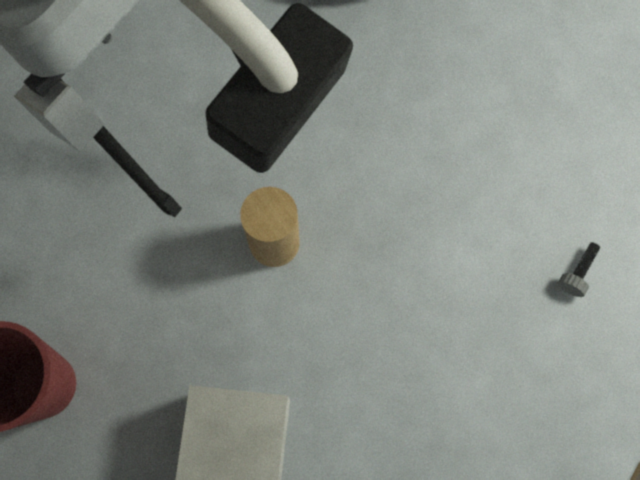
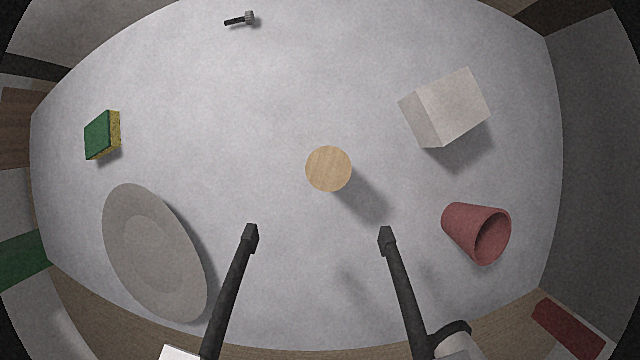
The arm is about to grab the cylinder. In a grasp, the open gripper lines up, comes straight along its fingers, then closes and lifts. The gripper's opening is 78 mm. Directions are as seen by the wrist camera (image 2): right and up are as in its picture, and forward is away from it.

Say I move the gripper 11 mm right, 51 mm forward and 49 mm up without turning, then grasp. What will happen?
It's held firmly, and lifts cleanly.

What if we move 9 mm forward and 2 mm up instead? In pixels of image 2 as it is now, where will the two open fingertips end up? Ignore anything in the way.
[262, 224] and [375, 226]

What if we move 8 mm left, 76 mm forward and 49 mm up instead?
[271, 163] and [350, 165]
